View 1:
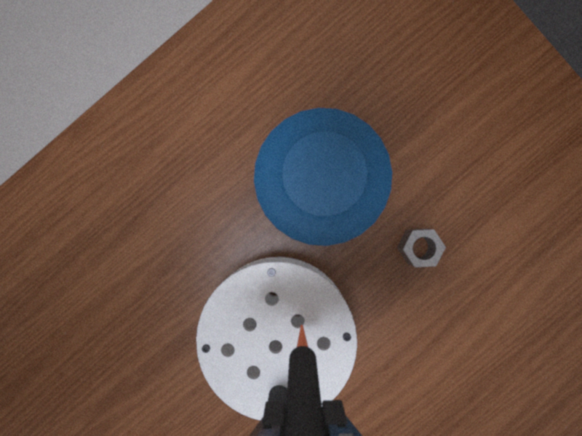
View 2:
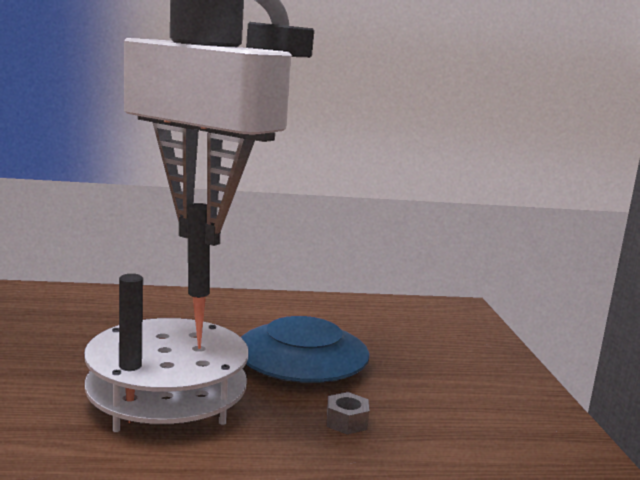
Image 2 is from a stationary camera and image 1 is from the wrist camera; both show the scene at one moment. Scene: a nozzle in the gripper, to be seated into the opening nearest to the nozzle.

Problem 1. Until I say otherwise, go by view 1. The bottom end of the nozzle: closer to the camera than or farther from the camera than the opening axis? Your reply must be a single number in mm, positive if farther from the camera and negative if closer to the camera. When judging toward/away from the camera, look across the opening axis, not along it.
3.0
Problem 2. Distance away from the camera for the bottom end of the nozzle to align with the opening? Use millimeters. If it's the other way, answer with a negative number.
-3.0
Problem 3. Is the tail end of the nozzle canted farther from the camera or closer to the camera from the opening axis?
farther
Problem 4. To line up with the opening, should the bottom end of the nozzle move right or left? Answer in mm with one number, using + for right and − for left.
-3.2
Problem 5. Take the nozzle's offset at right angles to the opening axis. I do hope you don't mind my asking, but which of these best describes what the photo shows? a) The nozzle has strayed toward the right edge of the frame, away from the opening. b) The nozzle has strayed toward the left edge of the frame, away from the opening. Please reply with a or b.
a
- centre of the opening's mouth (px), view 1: [297, 321]
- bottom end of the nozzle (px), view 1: [301, 326]
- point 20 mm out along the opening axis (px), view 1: [297, 331]
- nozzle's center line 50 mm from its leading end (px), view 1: [302, 361]
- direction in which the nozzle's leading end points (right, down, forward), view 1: [0.03, -0.05, 1.00]
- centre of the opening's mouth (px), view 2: [198, 348]
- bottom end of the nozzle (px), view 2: [199, 348]
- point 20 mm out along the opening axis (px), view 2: [199, 325]
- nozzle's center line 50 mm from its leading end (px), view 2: [199, 289]
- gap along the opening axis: 2.3 mm
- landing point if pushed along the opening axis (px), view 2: [199, 351]
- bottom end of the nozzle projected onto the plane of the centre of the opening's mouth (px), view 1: [301, 324]
